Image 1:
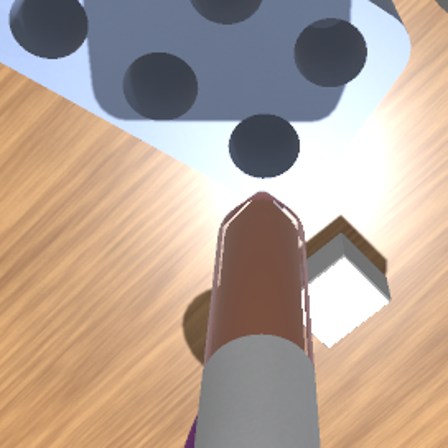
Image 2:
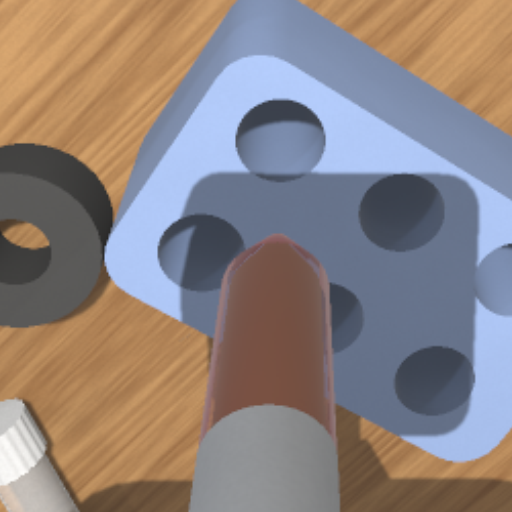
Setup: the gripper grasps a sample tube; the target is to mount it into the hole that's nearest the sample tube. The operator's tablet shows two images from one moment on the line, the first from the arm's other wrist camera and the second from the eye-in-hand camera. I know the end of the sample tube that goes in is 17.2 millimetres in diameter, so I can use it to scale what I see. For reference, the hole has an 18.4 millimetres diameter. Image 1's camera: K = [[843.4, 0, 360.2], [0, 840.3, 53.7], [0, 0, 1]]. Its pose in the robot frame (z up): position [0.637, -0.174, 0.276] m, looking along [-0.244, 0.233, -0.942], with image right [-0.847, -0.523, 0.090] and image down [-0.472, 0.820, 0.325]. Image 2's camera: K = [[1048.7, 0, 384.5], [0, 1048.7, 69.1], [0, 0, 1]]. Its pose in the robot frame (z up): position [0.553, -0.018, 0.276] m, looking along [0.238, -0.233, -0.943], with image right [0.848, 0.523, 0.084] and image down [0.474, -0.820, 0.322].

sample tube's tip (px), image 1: (262, 199)
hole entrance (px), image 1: (264, 146)
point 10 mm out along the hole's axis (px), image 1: (263, 163)
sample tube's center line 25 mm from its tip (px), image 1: (261, 264)
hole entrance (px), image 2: (280, 141)
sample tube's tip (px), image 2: (277, 244)
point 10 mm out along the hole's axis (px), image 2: (280, 160)
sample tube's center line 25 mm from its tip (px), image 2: (274, 323)
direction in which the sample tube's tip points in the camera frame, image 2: [-0.07, -0.32, 0.95]
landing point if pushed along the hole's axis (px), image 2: (279, 160)
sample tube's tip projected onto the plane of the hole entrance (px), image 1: (265, 131)
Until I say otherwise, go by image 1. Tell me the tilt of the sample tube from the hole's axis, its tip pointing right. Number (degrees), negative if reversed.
-1
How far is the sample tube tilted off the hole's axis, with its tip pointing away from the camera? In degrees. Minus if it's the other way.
0
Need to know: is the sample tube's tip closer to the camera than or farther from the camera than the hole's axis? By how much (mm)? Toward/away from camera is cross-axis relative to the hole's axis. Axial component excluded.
4.3 mm closer
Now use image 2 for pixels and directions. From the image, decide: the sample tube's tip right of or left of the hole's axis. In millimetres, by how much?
0.1 mm left
